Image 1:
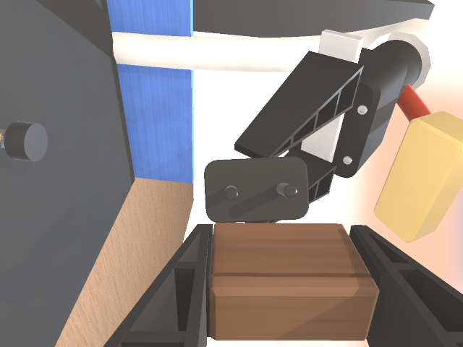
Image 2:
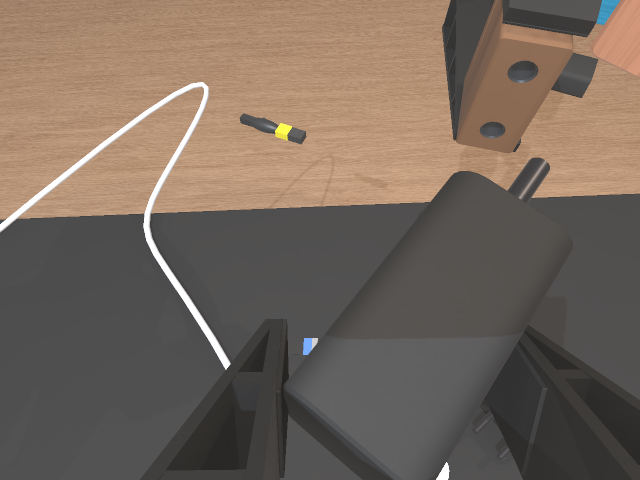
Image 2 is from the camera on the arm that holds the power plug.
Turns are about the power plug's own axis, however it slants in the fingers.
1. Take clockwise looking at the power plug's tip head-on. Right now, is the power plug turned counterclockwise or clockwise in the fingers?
counterclockwise

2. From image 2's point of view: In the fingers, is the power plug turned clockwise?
yes
